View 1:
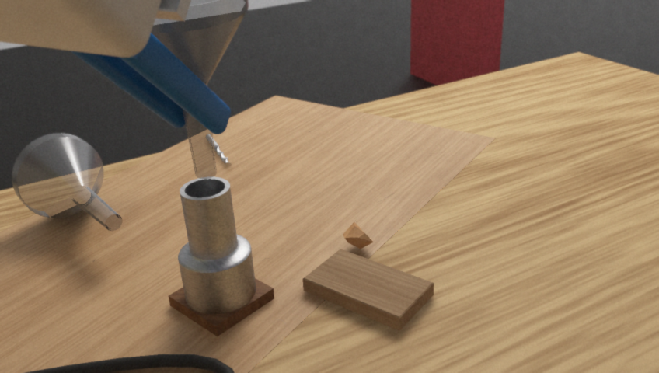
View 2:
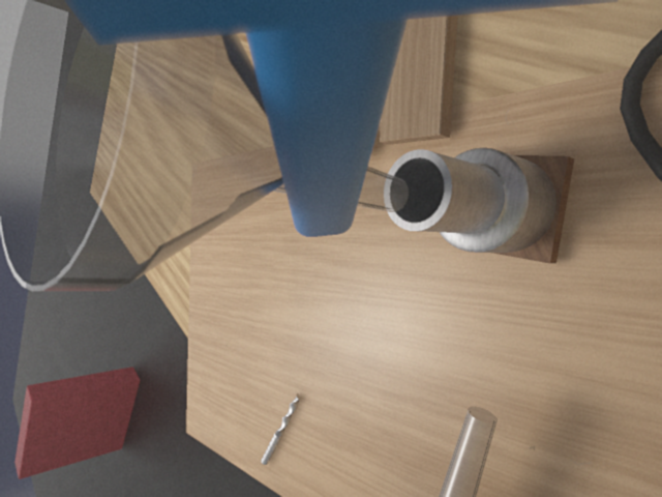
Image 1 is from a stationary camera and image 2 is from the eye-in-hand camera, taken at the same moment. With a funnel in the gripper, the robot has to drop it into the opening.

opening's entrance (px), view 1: [204, 188]
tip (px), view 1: [206, 173]
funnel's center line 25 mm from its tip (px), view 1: [199, 130]
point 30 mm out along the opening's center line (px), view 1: [196, 134]
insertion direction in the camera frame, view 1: [0.05, 0.89, 0.46]
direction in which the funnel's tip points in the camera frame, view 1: [0.03, 0.84, 0.54]
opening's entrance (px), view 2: [415, 190]
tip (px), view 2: [393, 194]
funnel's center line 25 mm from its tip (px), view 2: [341, 180]
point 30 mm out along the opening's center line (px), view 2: [351, 179]
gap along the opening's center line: 6.2 mm
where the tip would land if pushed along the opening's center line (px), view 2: [405, 196]
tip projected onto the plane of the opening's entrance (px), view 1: [207, 184]
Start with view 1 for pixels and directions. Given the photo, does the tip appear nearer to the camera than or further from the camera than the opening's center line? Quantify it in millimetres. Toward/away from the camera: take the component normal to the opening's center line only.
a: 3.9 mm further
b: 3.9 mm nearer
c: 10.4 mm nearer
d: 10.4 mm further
a
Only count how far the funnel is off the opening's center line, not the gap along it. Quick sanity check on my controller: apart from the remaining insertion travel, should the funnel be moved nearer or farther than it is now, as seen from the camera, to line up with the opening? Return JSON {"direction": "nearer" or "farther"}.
{"direction": "nearer"}
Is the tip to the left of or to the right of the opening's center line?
right
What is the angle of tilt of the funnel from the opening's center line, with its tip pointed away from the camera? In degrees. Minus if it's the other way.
+5
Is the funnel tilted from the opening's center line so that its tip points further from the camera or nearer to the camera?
further
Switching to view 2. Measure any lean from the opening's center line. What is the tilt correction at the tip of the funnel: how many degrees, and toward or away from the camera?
3° toward the camera
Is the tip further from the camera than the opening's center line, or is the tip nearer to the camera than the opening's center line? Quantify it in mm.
3.5 mm further
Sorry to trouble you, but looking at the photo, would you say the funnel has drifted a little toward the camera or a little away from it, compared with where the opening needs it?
away
